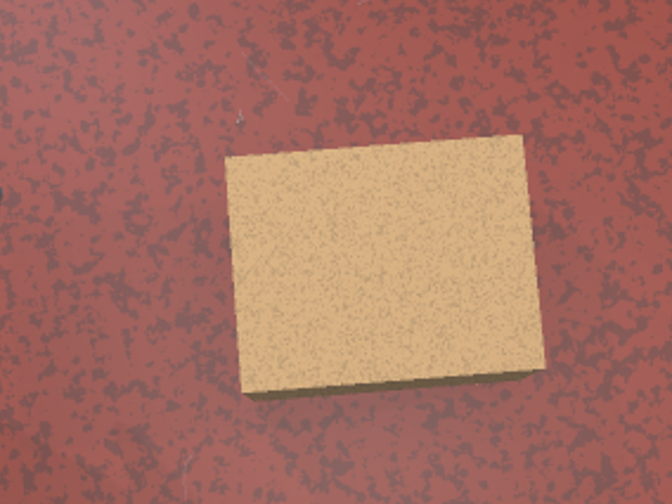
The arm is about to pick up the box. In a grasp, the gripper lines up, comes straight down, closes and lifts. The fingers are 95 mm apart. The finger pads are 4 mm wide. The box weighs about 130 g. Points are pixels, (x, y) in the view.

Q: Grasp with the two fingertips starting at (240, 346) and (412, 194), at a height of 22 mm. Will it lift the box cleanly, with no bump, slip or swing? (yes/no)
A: no
